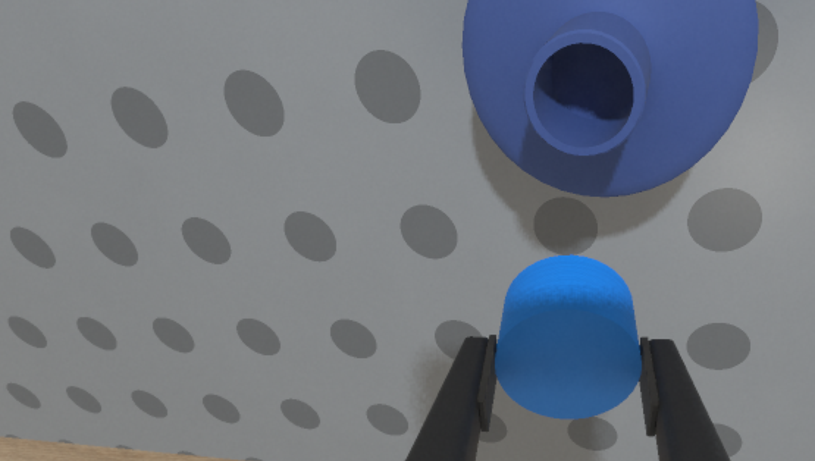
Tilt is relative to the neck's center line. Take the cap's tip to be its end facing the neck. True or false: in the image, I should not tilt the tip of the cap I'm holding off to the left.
True

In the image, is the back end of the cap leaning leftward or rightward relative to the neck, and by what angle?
Rightward, 9°

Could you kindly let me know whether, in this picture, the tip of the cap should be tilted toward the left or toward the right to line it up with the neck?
The tip should be tilted toward the right.

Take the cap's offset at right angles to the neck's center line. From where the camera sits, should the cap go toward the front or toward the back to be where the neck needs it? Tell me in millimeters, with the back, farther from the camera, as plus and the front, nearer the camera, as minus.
-40.8 mm

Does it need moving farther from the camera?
No.

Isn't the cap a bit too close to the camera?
No

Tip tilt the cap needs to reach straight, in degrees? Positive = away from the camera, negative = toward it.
-3°
